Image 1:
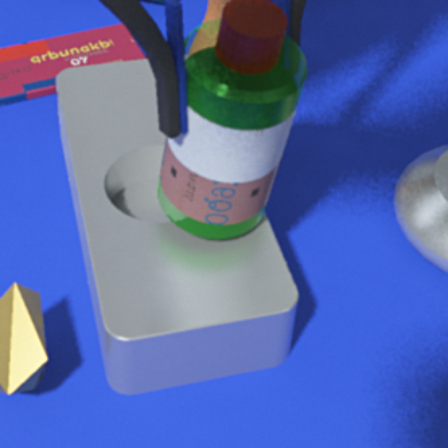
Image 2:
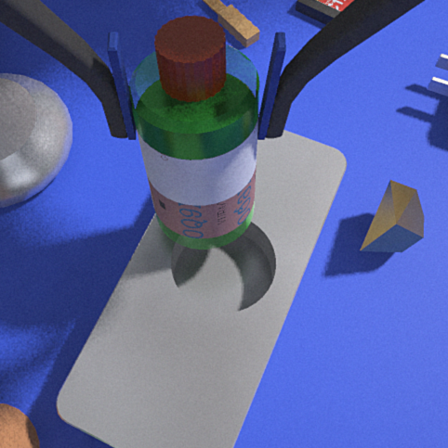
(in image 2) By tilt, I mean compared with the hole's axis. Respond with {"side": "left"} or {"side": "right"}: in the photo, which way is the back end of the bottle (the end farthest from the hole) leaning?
{"side": "left"}
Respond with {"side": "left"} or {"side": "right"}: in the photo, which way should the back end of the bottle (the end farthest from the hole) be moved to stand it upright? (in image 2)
{"side": "right"}
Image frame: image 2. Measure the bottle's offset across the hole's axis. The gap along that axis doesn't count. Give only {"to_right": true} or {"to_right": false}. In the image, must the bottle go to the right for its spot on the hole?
{"to_right": true}
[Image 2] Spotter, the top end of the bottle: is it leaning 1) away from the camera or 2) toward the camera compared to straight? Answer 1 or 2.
1
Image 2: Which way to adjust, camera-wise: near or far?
Near.
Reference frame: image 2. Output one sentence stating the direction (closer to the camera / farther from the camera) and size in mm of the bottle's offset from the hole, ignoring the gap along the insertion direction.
The bottle is 17.4 mm farther from the camera.
